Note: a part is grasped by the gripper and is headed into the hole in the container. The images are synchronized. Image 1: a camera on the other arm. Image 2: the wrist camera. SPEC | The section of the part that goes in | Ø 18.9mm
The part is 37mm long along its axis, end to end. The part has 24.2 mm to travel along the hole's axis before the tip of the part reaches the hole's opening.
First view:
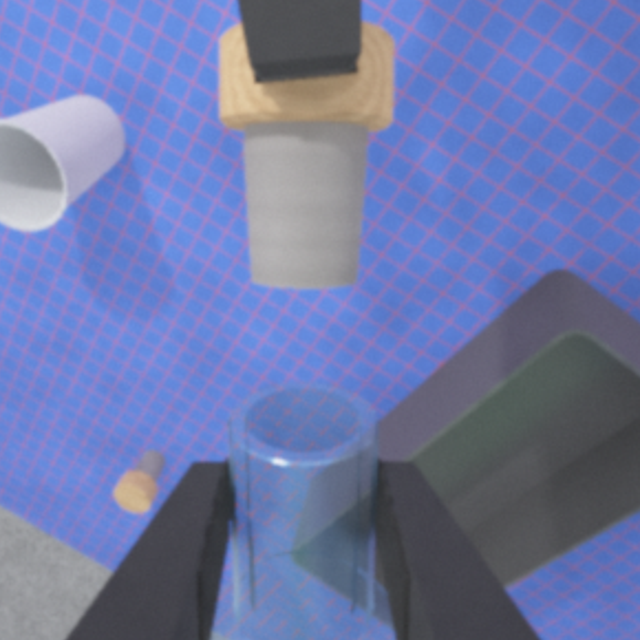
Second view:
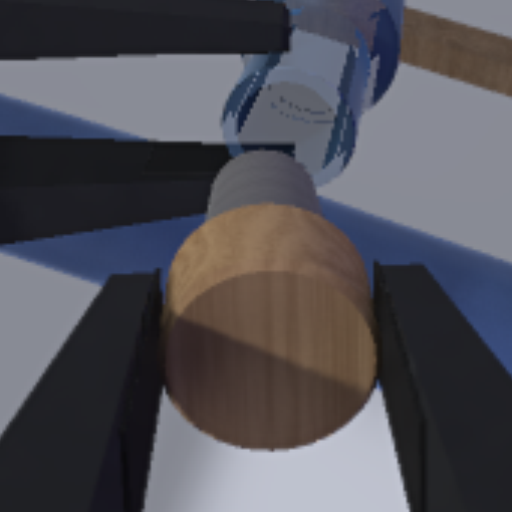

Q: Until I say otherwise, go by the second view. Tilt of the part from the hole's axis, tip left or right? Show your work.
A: Tip at (263, 197)
30 mm back along its center line: (268, 321)
If it were straight, that would be at (219, 317)
The difference has a component of 47.6 px right
At about 8.1 px/mm, that's 47.6 / 8.1 = 5.9 mm
Its back end leans asin(5.9 / 30) = 11° that way, so its tip points left
Answer: Left

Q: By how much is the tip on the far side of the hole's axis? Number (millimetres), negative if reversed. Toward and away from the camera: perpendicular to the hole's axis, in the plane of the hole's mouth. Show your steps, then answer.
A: The second view: tip at (263, 197), hole at (287, 131)
The first view: tip at (304, 280), hole at (303, 417)
Let g be the gap along the axis, d the offset away from the second view's camera, and s the offset to the right in the second view
s ≈ 0.1 mm
In the second view it looks 11.0 mm out along the axis: 0.45 g + 0.89 d = 11.0
In the first view it looks 20.6 mm out along the axis: 0.85 g - 0.18 d + 0.5 s = 20.6
Solving: g = 24.2 mm, d = 0.1 mm
Answer: 0.1
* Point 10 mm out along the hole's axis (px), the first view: (303, 363)
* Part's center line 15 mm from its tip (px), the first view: (305, 184)
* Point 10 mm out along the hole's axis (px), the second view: (278, 155)
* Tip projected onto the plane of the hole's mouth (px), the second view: (287, 132)
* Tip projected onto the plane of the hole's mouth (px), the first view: (304, 417)

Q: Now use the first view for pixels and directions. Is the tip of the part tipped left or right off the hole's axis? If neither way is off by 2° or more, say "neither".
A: neither
